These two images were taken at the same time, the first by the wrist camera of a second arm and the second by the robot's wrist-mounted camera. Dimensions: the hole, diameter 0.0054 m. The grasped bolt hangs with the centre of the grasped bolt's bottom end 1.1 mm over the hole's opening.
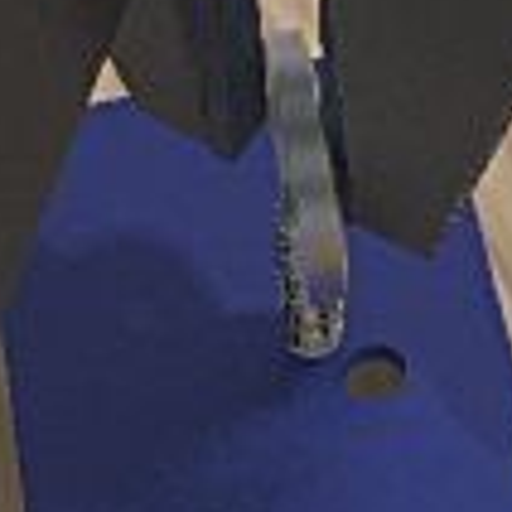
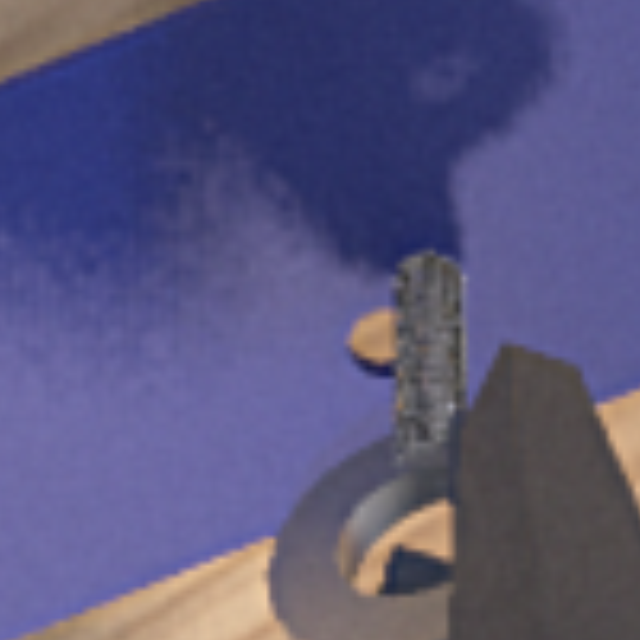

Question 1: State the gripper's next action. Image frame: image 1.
Tilt the grasped bolt's rear end 3° left and 8° farther from the camera, pivoting on its leading end. Shift the grasped bolt 4.2 mm right and 4.4 mm closer to the camera. Then guide it straight in.
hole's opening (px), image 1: (373, 372)
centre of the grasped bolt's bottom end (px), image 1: (313, 331)
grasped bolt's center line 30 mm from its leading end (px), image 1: (302, 149)
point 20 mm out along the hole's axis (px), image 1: (352, 228)
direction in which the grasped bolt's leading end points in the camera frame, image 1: [-0.12, 0.57, 0.82]
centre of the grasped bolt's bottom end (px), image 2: (429, 280)
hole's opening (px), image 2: (387, 343)
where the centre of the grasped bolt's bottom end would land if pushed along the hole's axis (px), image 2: (427, 273)
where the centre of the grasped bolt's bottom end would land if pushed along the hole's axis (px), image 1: (315, 338)
